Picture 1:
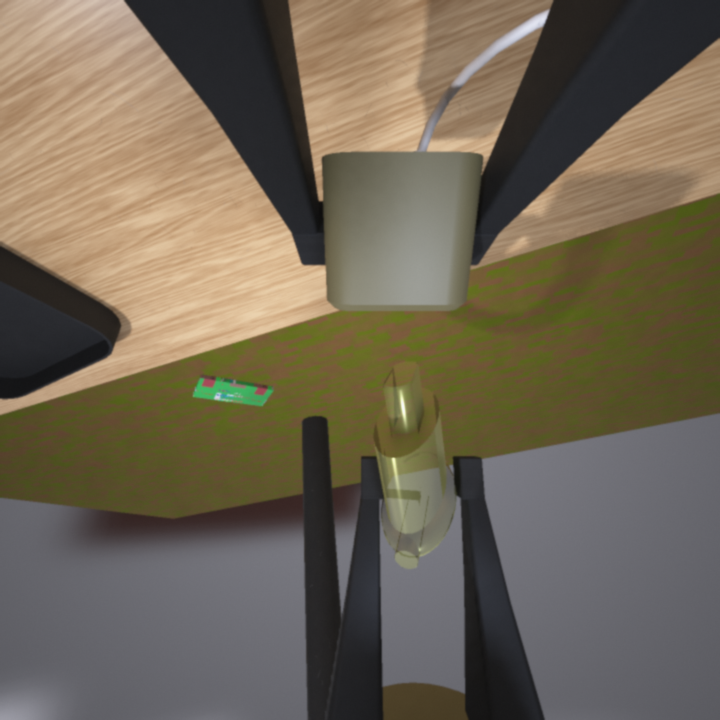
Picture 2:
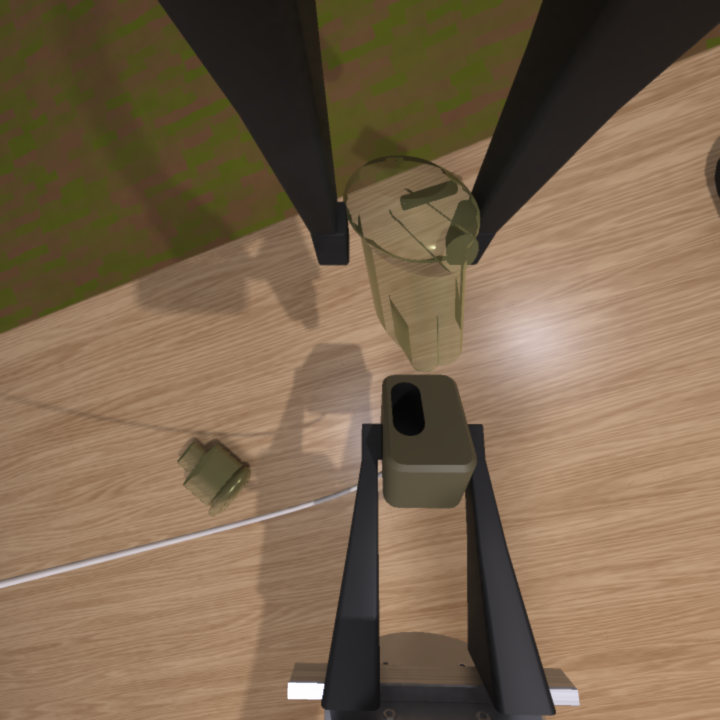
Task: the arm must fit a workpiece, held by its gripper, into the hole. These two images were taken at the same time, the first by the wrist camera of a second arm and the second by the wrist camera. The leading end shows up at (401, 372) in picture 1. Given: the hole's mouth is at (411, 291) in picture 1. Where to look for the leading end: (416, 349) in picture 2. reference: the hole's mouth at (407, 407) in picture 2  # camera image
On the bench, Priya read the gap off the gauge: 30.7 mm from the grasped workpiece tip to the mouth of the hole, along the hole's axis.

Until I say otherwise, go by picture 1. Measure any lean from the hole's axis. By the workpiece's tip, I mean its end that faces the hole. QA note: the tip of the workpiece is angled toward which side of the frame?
Left
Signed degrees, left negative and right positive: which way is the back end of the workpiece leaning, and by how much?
+10°
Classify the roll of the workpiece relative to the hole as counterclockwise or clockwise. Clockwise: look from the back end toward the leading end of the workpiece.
counterclockwise
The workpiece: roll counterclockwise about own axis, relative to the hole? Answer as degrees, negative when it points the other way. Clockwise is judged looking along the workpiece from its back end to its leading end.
18
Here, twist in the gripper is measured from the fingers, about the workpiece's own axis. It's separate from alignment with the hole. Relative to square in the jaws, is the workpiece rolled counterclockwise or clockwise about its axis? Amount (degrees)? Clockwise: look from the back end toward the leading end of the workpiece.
counterclockwise, 18 deg
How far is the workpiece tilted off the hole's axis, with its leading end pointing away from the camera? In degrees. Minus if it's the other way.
2
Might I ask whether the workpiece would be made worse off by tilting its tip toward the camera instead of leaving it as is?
No
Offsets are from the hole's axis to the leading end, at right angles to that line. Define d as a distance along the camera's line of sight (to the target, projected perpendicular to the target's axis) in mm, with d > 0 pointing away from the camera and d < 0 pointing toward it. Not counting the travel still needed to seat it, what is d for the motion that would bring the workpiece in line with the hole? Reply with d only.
-3.5
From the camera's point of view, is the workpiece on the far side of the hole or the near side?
The far side
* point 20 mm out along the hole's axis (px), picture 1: (407, 349)
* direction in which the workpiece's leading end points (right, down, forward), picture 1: [-0.17, -0.94, -0.29]
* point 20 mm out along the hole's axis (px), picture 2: (411, 375)
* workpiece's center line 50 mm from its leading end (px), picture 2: (404, 225)
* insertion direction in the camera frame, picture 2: [0.01, 0.74, 0.68]
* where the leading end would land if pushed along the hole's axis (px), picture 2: (409, 400)
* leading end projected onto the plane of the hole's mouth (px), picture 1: (405, 289)
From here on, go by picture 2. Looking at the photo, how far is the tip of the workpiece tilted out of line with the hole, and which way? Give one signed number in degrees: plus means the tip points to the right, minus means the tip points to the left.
9°
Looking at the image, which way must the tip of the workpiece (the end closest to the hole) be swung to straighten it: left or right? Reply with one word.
left
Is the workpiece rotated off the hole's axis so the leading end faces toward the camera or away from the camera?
away
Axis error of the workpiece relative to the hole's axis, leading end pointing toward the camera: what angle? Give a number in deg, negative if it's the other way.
-6
